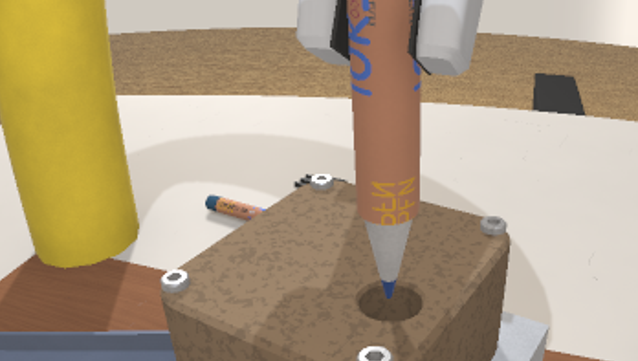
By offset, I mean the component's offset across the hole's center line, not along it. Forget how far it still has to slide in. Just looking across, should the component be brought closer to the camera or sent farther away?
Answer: farther away
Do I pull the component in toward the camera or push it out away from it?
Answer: Push it out away from the camera, 2 mm.
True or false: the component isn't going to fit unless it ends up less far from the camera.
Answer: False
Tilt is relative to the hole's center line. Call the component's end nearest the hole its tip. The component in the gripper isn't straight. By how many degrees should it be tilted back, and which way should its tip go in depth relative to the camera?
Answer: 6°, tip toward the camera
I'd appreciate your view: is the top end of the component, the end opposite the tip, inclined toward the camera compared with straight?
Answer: Yes
